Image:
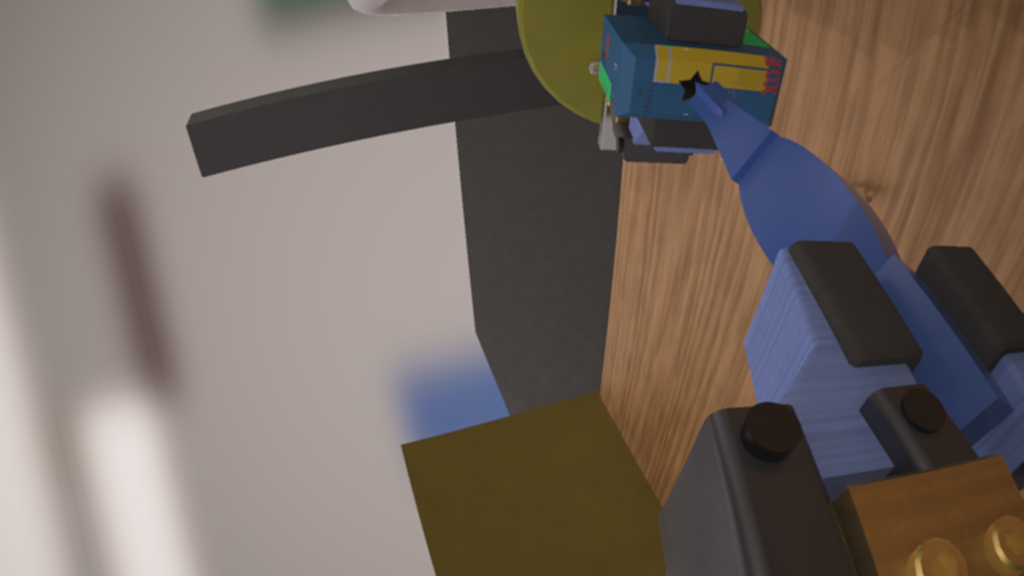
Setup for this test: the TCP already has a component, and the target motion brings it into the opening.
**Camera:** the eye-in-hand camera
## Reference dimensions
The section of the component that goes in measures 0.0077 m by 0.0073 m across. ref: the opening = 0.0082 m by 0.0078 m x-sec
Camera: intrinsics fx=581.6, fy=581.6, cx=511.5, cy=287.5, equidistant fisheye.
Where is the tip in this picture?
(705, 95)

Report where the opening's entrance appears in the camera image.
(694, 87)

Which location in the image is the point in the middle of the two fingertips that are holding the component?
(866, 298)

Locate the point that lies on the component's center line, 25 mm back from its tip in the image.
(755, 151)

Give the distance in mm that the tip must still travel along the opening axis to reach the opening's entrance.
7.4 mm

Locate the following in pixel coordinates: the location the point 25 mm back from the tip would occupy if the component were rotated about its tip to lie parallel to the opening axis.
(747, 151)

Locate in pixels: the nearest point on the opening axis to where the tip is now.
(705, 100)

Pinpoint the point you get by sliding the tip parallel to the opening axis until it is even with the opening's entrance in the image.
(694, 82)

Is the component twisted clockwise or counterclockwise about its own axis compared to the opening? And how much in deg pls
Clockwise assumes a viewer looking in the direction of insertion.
28.6 degrees clockwise

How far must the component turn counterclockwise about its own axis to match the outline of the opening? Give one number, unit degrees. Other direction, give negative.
28.6

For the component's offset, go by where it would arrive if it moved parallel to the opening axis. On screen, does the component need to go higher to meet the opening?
No

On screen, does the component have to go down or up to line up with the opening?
Down

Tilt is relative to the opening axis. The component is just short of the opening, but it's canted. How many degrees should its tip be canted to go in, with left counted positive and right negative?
-3.5°

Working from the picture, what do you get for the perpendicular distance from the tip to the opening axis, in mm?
1.3
